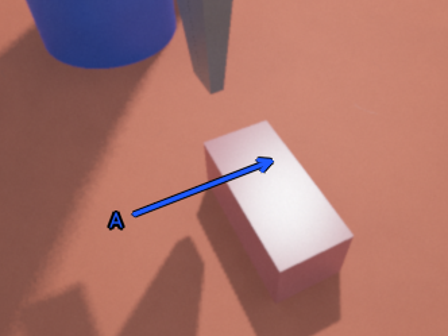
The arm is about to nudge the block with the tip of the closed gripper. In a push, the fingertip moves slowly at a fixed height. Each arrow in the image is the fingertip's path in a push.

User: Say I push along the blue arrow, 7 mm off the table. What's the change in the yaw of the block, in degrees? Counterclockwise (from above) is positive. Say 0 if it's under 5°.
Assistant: -45
